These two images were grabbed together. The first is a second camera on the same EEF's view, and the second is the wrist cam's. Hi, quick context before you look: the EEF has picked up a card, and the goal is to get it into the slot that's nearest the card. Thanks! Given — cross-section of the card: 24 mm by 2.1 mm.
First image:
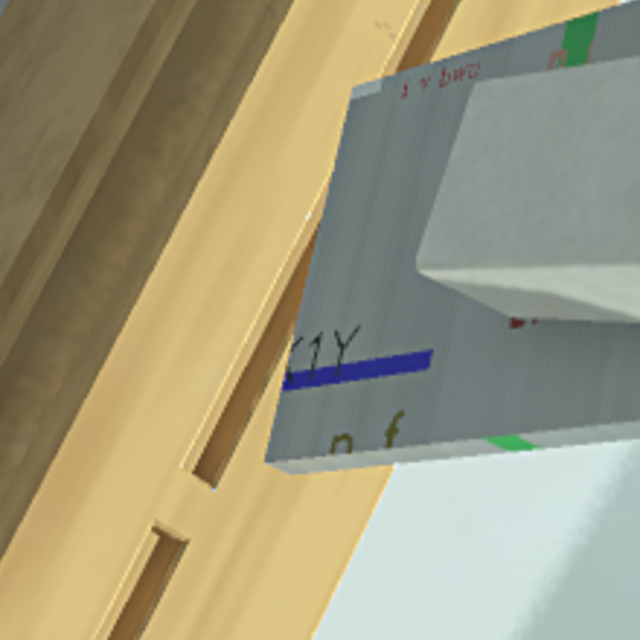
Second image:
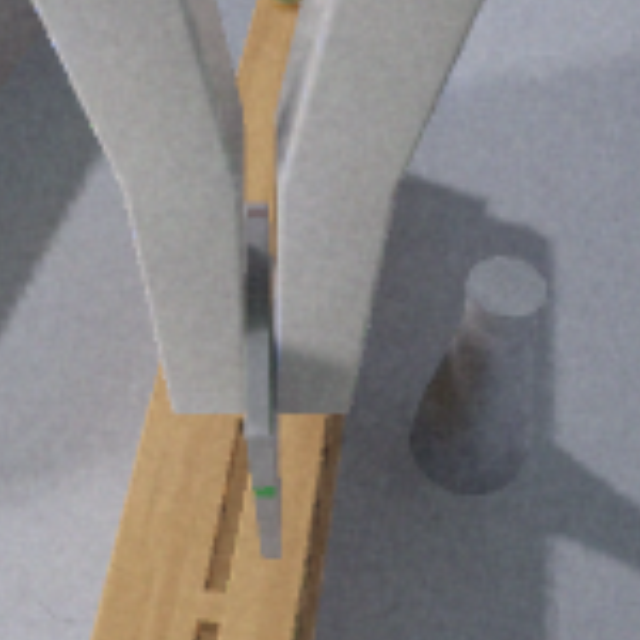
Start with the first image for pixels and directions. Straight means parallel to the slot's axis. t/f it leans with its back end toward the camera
false
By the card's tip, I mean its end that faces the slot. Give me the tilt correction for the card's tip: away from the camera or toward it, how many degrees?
Away from the camera, 5.8°
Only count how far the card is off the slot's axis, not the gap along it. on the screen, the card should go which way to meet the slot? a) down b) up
a
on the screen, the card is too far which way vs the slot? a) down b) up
b
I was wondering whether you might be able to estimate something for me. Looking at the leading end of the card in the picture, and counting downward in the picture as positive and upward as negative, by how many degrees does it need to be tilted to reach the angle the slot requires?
-8.6°
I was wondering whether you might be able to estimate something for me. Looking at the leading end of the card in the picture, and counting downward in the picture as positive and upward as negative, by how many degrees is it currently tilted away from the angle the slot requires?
+8.6°
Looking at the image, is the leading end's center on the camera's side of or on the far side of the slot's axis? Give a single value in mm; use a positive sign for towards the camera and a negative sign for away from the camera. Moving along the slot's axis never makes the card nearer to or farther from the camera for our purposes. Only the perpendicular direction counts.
3.9
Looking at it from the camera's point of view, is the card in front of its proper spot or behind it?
front
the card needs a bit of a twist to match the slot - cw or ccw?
cw
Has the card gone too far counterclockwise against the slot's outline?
Yes
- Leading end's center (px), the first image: (320, 276)
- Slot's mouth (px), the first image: (283, 307)
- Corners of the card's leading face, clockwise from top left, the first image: (350, 87), (376, 101), (289, 475), (261, 463)
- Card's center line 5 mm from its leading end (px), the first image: (375, 265)
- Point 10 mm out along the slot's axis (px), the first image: (372, 312)
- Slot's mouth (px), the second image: (233, 501)
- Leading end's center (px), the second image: (270, 457)
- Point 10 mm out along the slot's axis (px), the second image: (232, 454)
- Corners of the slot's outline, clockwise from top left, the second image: (240, 418), (259, 420), (226, 591), (205, 589)
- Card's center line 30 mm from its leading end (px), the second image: (258, 323)
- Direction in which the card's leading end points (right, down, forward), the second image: [0.07, 0.40, 0.91]
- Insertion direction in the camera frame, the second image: [0.02, 0.55, 0.83]
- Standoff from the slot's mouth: 10.2 mm
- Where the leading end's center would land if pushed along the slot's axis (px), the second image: (270, 504)
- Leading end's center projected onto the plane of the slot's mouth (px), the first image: (231, 274)
